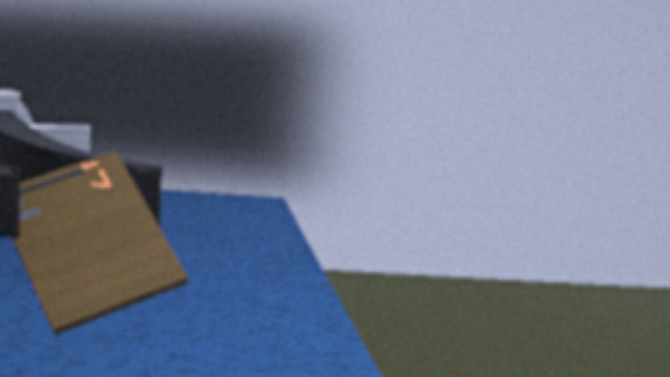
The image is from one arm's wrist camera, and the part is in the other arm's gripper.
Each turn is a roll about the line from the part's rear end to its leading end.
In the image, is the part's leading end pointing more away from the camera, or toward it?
Toward
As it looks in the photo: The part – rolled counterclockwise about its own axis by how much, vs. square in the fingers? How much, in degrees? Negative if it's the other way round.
24
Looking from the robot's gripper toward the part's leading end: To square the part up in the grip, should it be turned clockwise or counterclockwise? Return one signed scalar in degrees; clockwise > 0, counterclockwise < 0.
-24
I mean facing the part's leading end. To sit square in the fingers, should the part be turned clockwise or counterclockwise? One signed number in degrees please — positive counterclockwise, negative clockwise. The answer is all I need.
-24
